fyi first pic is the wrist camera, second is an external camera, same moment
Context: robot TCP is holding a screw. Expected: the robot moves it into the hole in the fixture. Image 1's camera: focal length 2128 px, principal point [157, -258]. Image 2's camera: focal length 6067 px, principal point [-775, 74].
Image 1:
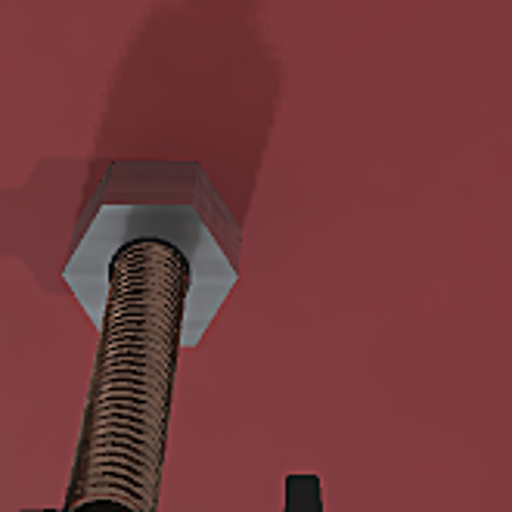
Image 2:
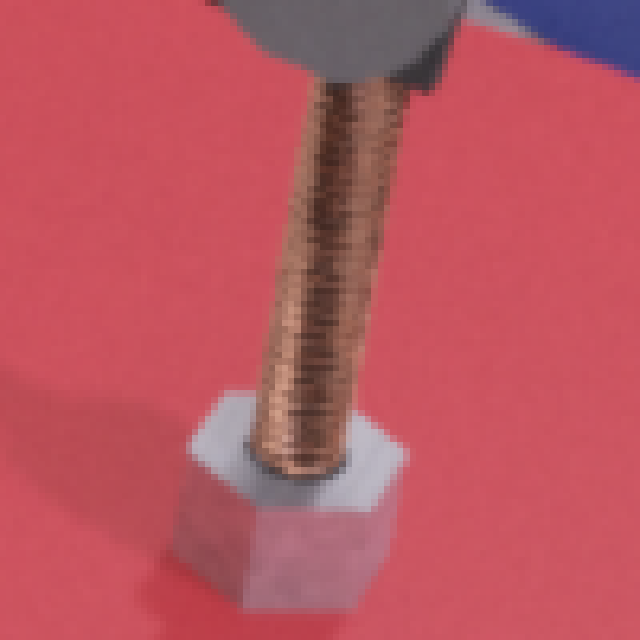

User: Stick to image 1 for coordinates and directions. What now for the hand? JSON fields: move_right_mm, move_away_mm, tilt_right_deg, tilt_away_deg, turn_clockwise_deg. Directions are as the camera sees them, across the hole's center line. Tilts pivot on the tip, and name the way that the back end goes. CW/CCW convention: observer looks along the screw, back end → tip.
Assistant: {"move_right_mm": -0.1, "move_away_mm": 0.1, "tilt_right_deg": 0, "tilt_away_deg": 0, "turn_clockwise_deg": 0}
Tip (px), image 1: [150, 275]
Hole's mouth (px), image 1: [149, 275]
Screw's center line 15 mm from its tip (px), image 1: [133, 376]
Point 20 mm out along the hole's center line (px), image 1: [126, 413]
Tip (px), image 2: [296, 447]
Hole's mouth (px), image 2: [297, 450]
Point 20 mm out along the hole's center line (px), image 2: [343, 182]
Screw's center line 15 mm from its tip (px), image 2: [331, 248]
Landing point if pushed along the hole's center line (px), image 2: [296, 449]
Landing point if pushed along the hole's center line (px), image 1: [150, 274]
